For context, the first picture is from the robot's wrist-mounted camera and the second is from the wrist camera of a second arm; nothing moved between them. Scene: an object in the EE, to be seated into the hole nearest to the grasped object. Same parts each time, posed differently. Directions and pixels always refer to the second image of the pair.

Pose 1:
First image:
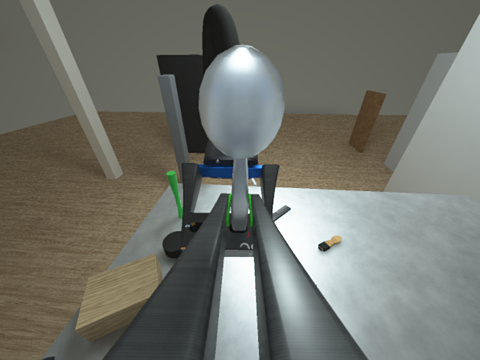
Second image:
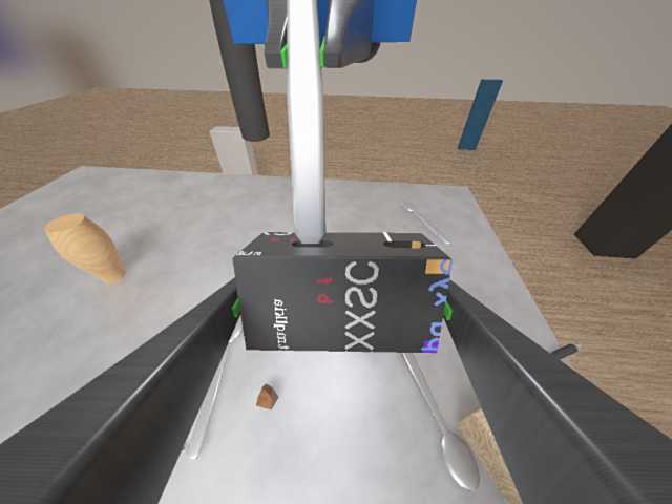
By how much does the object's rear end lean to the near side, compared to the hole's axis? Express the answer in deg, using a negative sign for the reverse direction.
0

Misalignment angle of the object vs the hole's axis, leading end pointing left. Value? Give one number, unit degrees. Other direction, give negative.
0

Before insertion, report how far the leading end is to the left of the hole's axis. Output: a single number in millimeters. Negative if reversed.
0.8

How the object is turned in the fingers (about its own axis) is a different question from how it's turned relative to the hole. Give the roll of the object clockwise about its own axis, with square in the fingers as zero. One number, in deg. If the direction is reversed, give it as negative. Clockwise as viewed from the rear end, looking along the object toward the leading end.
0
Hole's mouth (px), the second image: (312, 243)
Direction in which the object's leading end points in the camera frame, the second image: [0.00, 0.95, 0.33]
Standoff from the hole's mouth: 0.2 mm

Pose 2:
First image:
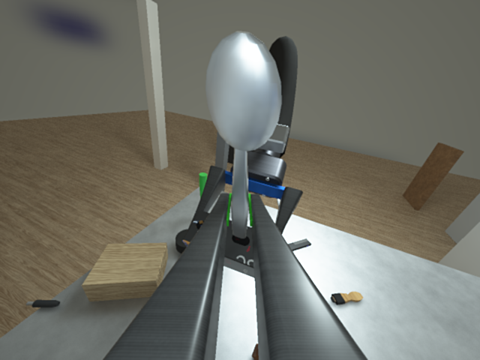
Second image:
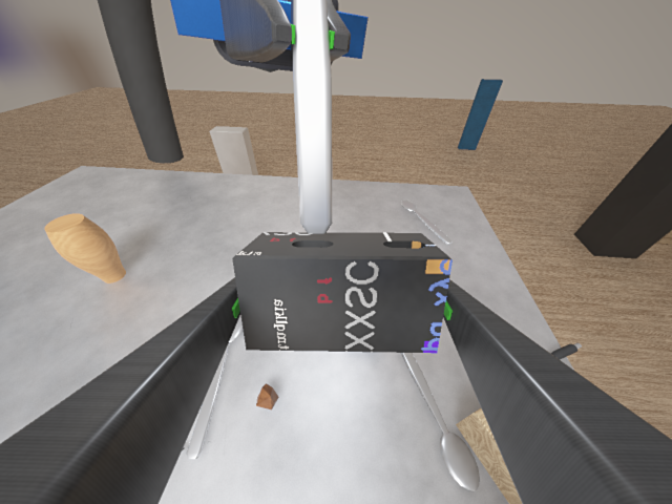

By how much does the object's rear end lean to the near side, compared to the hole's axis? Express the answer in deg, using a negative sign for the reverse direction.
0

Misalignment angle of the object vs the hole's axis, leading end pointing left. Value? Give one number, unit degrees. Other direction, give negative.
0

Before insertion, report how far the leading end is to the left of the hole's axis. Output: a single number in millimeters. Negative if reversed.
-1.8

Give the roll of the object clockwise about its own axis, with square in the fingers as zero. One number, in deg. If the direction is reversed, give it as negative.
19
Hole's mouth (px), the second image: (312, 243)
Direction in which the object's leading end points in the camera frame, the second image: [0.00, 0.94, 0.33]
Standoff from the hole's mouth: 5.1 mm

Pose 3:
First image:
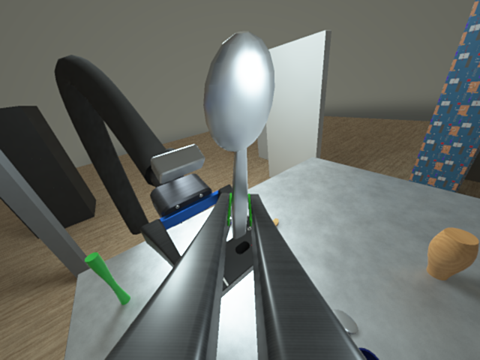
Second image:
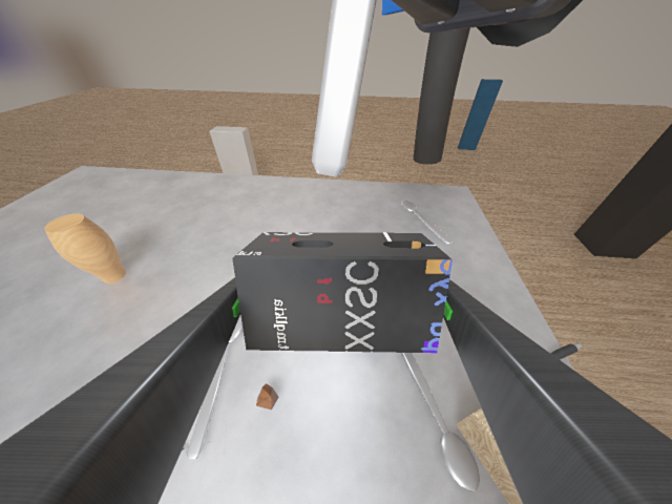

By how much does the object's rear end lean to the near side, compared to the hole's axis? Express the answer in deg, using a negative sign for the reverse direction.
2

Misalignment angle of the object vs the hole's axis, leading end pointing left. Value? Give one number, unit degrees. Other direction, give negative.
10

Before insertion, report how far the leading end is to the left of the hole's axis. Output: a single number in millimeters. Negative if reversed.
-6.3

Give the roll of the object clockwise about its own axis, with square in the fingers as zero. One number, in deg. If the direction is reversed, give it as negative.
-29
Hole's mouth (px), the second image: (312, 243)
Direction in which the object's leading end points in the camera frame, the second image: [-0.17, 0.92, 0.35]
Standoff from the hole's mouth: 27.7 mm

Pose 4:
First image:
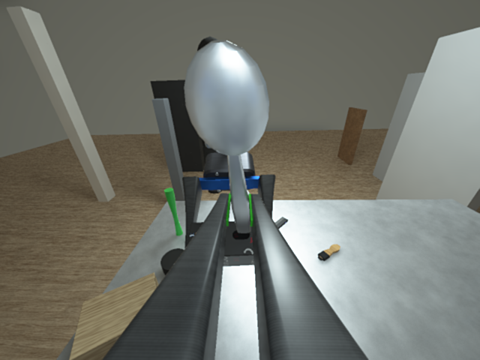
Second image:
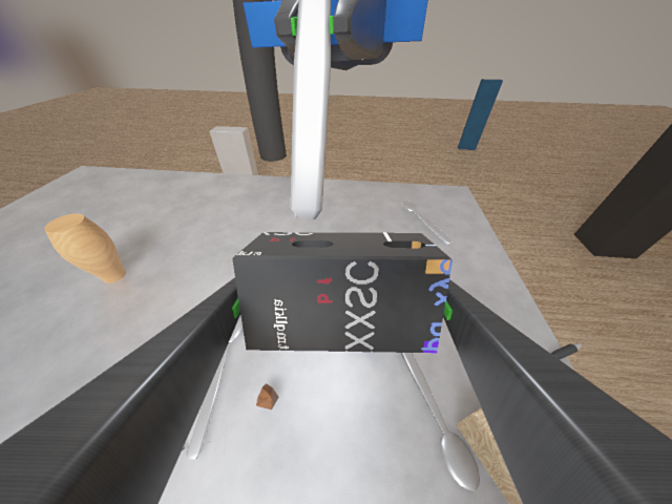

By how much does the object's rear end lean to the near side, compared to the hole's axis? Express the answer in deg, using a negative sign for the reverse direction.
-3

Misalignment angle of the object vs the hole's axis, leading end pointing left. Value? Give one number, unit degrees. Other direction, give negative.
5

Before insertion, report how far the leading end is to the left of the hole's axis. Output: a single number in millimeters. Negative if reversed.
2.4

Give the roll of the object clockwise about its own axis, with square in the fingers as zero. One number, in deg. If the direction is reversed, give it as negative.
0
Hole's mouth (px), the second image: (312, 243)
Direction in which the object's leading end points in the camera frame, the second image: [-0.07, 0.96, 0.27]
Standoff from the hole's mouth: 10.6 mm

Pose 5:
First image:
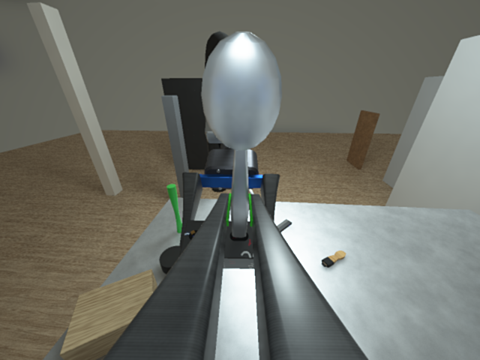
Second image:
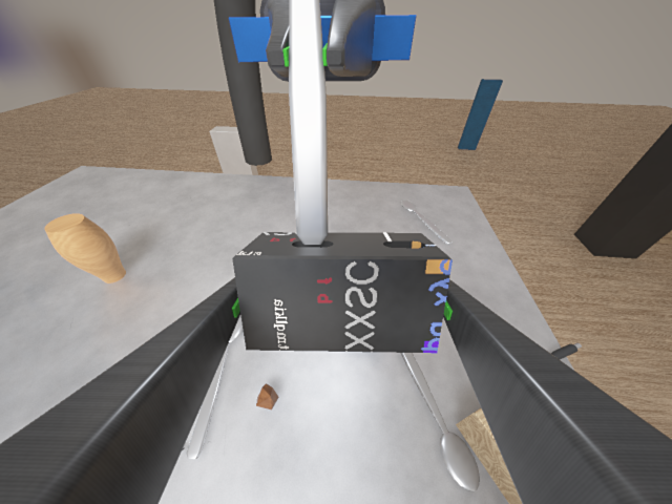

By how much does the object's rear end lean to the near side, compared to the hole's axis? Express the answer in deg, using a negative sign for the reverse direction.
0

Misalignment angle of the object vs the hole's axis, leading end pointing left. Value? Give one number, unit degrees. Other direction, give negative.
0

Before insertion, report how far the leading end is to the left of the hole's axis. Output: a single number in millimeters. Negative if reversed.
0.0

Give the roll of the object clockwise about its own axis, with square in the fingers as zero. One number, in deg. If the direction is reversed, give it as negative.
0
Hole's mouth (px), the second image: (312, 243)
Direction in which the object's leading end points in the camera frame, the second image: [0.00, 0.94, 0.33]
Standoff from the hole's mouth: 0.1 mm

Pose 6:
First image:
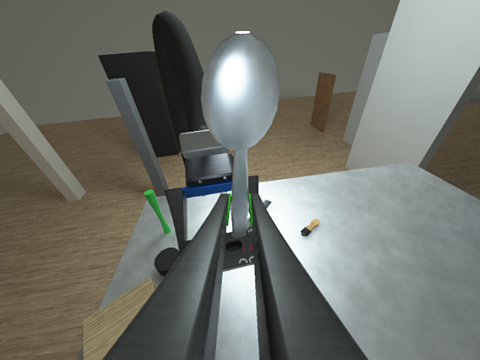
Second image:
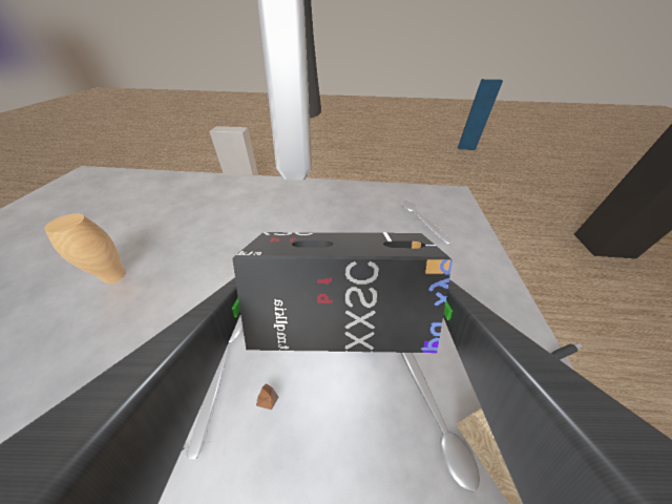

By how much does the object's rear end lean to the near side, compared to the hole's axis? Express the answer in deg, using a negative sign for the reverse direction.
8

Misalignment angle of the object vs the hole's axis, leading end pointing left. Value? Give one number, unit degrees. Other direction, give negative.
-1

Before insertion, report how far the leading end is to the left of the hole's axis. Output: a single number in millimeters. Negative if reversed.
5.8

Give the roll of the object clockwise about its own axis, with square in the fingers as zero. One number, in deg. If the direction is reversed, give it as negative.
-12
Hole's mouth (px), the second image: (312, 243)
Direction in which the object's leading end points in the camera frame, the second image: [0.01, 0.89, 0.46]
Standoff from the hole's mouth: 26.2 mm
